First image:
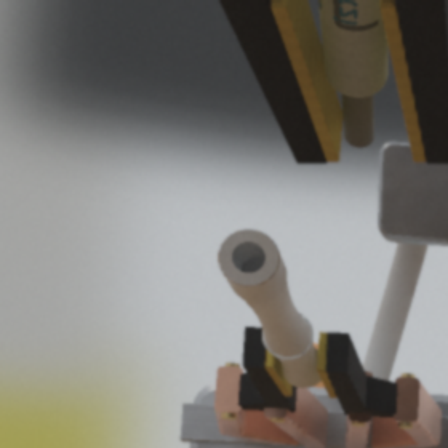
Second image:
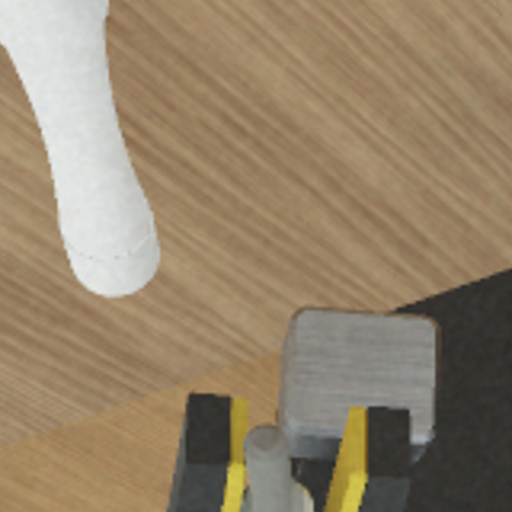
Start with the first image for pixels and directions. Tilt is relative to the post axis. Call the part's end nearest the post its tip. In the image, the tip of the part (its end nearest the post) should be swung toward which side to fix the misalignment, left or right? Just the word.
right
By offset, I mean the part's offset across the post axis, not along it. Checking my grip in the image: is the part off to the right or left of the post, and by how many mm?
Left, 23.0 mm
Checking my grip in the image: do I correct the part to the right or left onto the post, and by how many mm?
Right, 23.0 mm
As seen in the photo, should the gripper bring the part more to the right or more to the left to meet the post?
It should bring it more to the right.
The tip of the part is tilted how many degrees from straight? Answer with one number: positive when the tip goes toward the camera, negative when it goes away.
+10°
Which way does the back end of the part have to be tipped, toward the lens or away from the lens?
Toward the lens
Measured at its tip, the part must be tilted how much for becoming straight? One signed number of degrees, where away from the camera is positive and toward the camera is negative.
+10°
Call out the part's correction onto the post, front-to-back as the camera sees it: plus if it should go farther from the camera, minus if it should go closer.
+19.0 mm
